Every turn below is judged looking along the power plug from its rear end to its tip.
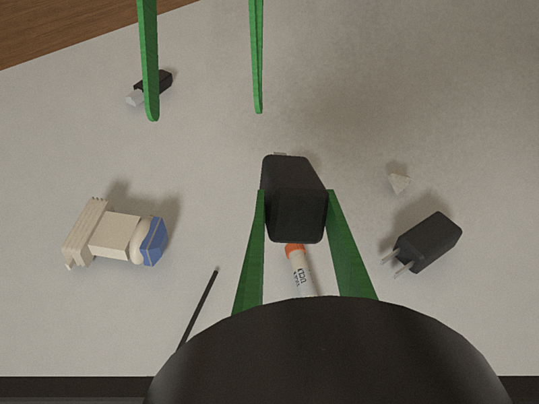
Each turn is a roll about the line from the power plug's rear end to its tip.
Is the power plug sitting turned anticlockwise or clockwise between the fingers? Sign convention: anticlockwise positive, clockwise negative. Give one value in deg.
-7
